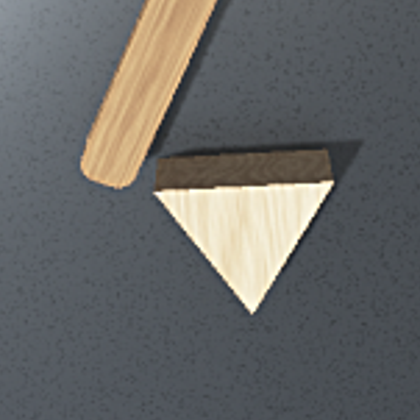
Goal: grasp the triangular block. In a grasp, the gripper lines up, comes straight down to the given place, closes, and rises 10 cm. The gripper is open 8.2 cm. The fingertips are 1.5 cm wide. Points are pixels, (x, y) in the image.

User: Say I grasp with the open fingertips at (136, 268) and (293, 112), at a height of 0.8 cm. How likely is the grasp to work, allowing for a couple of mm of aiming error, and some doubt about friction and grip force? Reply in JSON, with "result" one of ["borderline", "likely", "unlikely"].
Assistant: {"result": "borderline"}
